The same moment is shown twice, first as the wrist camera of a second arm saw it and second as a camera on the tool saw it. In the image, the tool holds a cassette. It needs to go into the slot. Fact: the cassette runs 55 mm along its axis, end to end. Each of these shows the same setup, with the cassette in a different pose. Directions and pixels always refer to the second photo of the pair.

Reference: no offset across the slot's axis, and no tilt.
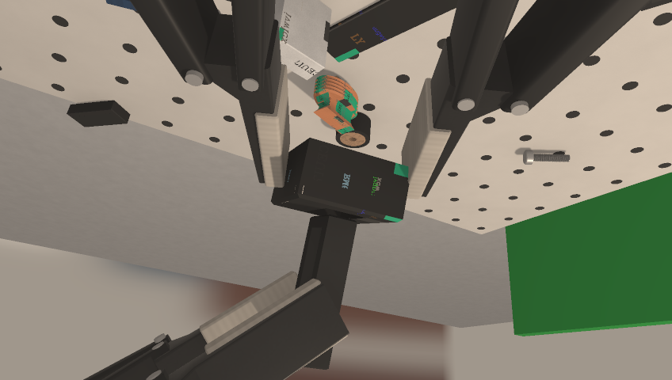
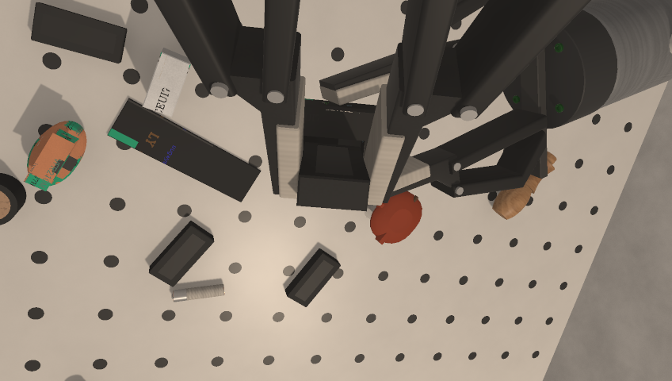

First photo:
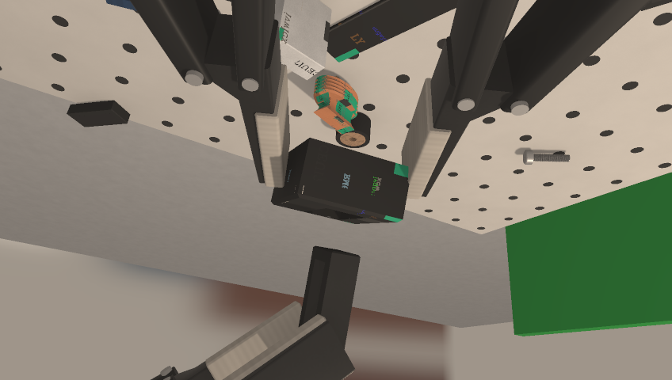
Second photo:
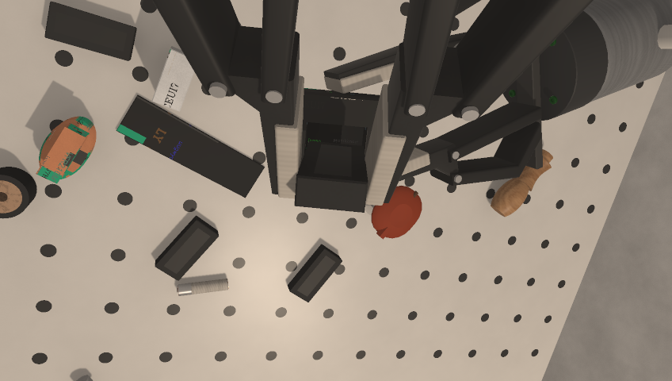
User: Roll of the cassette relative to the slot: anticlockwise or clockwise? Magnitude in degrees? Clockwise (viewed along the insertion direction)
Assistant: 0.0°

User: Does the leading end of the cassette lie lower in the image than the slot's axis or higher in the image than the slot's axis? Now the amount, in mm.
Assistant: 4 mm lower

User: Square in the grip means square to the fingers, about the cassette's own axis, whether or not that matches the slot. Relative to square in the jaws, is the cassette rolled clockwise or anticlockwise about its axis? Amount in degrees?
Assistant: 0.1° anticlockwise
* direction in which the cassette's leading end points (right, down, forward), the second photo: [0.02, -0.32, 0.95]
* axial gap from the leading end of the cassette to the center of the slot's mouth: 14 mm

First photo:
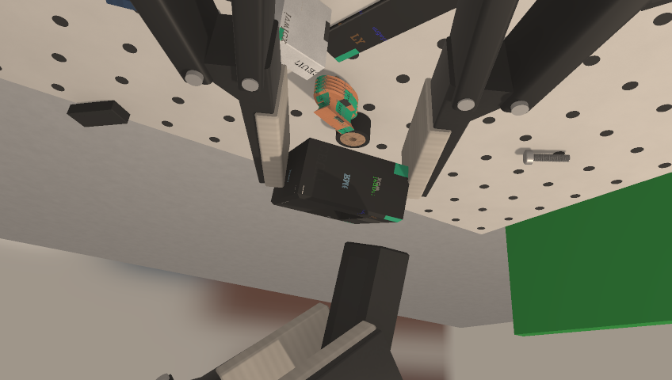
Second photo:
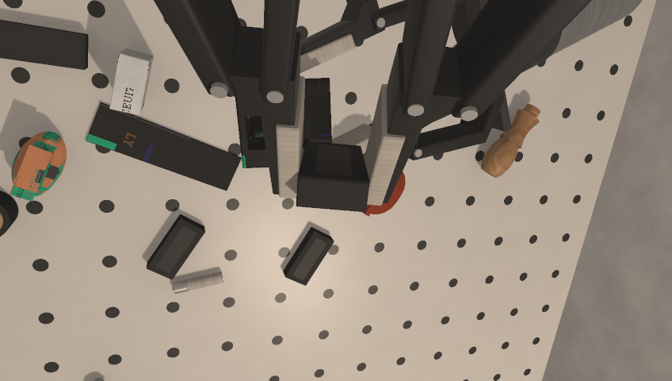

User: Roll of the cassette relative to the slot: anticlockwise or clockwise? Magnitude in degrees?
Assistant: 7.1° clockwise

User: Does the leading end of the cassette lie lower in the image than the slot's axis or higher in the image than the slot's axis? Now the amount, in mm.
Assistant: 8 mm lower

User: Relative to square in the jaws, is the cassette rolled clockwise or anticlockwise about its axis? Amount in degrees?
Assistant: 0.0°
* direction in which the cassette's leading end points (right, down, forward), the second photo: [-0.02, -0.32, 0.95]
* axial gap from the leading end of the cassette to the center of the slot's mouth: 10 mm

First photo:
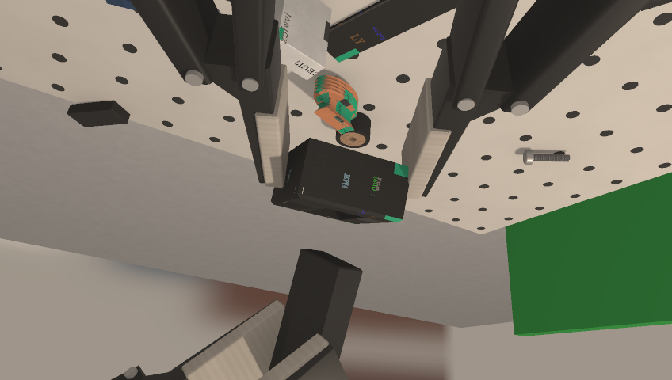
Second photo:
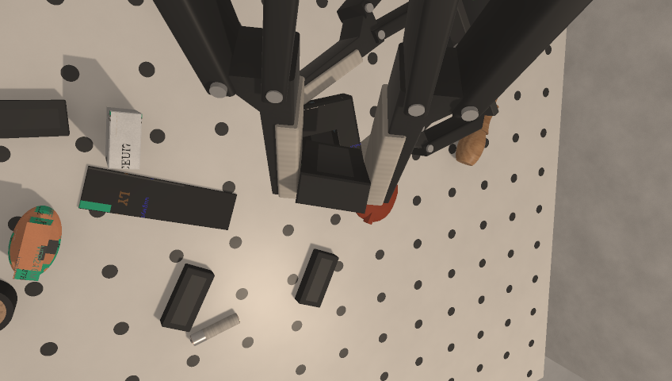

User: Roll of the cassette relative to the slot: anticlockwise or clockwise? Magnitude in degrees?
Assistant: 20.7° clockwise

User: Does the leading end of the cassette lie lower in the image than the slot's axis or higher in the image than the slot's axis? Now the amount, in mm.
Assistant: 1 mm higher

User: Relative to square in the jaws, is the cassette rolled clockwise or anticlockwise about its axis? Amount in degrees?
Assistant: 4.7° clockwise
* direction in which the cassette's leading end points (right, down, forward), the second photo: [-0.03, -0.30, 0.95]
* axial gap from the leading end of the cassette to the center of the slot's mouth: 17 mm
